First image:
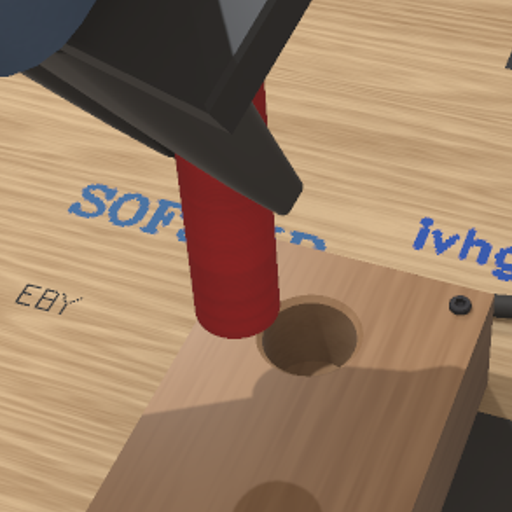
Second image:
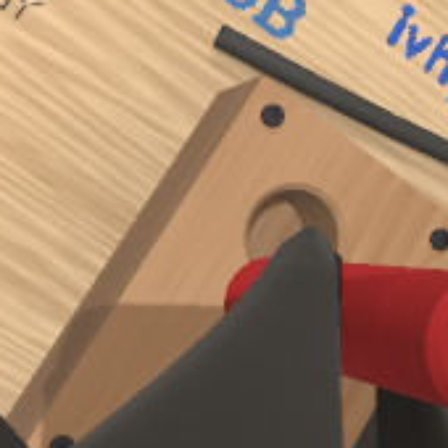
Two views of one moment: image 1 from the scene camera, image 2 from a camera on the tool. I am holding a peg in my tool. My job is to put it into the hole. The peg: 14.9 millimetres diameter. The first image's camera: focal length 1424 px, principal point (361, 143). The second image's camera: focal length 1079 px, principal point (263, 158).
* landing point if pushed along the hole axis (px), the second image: (223, 295)
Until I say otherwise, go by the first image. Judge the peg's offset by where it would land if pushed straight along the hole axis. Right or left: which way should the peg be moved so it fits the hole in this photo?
right
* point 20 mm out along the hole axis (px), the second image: (340, 239)
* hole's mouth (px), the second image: (296, 238)
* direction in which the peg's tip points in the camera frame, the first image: [0.01, 0.75, 0.67]
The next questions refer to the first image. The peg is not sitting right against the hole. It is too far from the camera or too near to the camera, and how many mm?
Too near to the camera, by 12.1 mm.
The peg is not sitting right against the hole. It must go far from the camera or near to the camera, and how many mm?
Far from the camera, by 12.1 mm.
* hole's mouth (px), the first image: (309, 334)
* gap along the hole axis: 22.0 mm
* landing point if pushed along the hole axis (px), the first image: (246, 390)
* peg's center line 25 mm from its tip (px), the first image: (227, 208)
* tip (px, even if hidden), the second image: (265, 303)
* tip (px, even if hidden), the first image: (238, 310)
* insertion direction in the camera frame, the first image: [0.01, 0.75, 0.67]
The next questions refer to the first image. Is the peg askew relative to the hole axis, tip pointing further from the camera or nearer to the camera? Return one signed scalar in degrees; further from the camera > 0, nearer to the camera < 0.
0.0
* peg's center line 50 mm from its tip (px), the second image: (413, 330)
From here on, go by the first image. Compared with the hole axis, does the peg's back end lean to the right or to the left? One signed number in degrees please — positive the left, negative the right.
0.0
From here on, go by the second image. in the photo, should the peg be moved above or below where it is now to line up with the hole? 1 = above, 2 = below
1
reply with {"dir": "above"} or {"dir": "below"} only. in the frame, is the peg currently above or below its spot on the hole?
{"dir": "below"}
